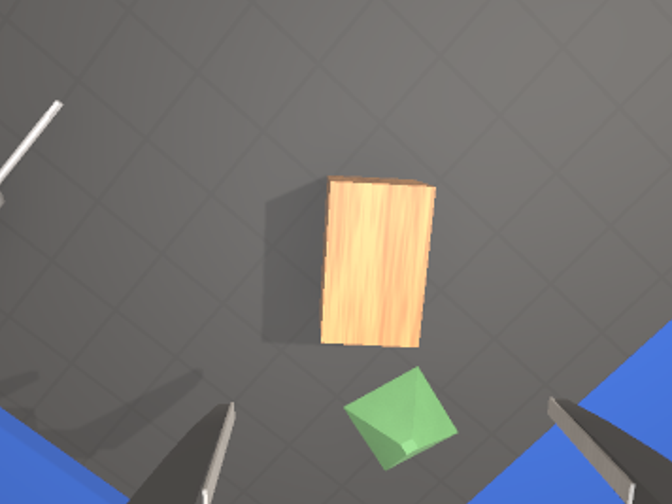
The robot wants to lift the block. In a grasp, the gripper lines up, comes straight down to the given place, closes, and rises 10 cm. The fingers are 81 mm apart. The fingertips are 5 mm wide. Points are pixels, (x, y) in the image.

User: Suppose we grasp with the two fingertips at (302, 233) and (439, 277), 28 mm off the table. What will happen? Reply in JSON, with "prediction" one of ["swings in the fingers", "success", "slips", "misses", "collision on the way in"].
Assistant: {"prediction": "success"}
